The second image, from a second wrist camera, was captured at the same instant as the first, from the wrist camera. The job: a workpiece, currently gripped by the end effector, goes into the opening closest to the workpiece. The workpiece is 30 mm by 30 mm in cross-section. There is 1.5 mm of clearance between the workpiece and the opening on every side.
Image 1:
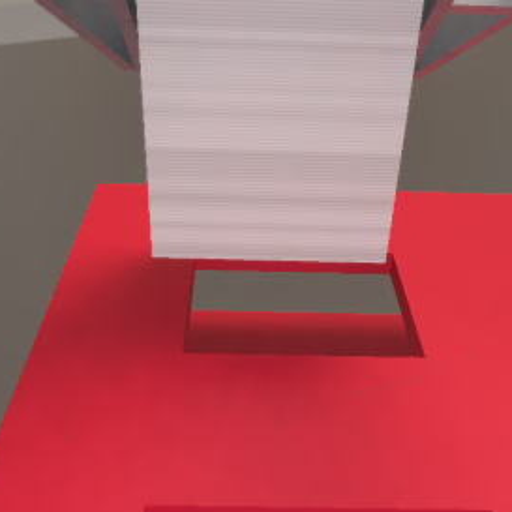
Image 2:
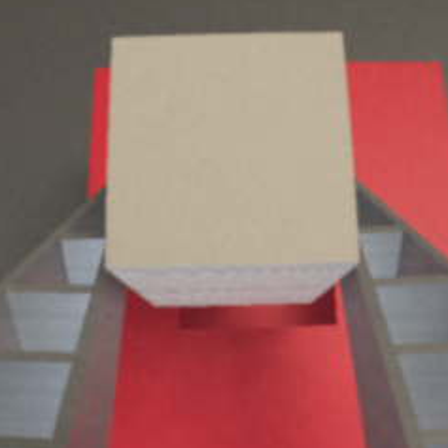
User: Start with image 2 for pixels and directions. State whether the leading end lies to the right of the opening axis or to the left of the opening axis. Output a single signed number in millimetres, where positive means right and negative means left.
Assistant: -5.2
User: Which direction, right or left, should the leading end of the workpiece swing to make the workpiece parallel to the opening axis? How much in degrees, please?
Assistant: 0°
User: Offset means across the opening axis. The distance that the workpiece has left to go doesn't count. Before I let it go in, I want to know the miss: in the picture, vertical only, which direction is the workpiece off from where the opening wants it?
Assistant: Up
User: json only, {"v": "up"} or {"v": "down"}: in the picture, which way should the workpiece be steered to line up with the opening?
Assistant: {"v": "down"}
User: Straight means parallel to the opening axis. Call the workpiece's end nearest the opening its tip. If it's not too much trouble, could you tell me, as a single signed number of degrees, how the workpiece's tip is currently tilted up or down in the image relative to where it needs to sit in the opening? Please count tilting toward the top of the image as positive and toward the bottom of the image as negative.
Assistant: +4°
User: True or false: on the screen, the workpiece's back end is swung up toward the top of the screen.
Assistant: False
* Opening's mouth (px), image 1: (298, 297)
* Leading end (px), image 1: (267, 208)
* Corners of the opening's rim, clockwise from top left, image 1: (195, 248), (392, 253), (425, 357), (182, 352)
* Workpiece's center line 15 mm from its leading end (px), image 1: (271, 100)
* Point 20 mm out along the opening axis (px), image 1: (307, 165)
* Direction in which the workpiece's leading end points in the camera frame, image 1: [-0.04, 0.75, 0.66]
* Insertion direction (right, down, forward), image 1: [-0.03, 0.79, 0.62]
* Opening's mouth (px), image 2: (256, 251)
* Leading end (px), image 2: (231, 228)
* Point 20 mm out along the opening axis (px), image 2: (259, 227)
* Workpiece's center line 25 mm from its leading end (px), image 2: (230, 199)
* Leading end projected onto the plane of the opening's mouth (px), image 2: (232, 244)
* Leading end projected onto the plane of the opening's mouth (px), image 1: (264, 291)
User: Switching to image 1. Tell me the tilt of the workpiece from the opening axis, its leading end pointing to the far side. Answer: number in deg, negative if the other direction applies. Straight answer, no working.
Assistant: +4
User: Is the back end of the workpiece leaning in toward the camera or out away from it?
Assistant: toward
